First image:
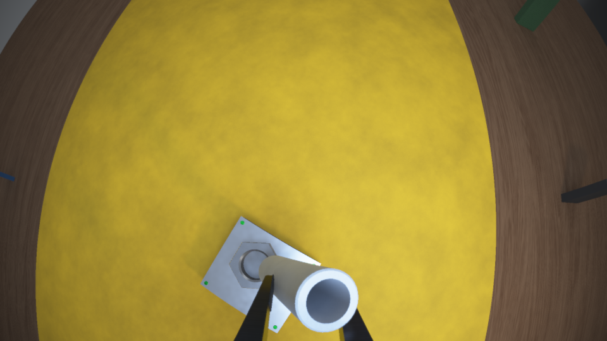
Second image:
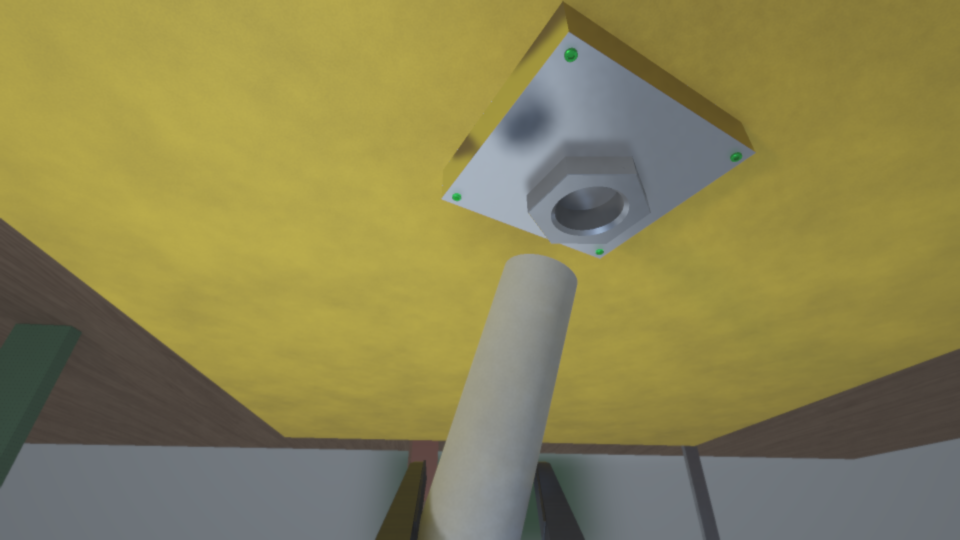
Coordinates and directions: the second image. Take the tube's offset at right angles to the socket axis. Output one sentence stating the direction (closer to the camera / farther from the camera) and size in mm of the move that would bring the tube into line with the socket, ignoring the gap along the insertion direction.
Move it 7 mm farther from the camera.
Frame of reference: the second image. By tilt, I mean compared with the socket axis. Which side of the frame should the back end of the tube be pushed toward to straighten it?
Right
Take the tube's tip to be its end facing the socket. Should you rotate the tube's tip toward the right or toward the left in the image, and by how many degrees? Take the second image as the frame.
Toward the left, 17°
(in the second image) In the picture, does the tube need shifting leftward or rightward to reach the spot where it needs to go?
It needs shifting rightward.
